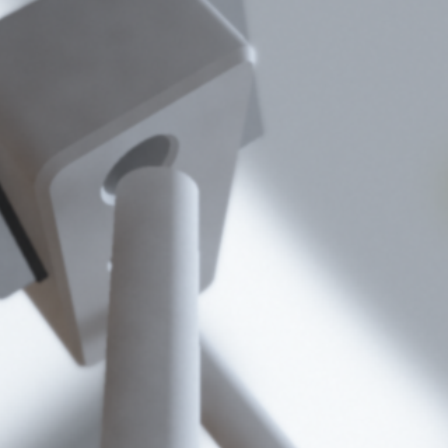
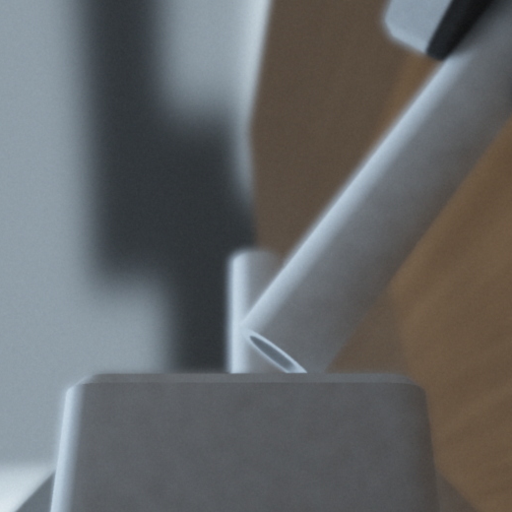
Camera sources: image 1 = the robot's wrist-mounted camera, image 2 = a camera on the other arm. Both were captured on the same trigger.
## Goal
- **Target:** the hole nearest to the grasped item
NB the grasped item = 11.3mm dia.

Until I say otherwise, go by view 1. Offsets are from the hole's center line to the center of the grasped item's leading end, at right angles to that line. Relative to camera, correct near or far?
Far

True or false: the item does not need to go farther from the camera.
False

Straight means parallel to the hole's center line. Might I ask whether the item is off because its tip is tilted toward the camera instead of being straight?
No

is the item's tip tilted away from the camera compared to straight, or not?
yes

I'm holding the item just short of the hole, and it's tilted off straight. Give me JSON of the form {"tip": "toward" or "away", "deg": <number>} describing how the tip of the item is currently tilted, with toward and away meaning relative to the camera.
{"tip": "away", "deg": 23}

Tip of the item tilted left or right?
Right

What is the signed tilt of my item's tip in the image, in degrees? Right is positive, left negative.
32°

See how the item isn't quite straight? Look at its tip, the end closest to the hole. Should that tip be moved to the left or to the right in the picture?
Left
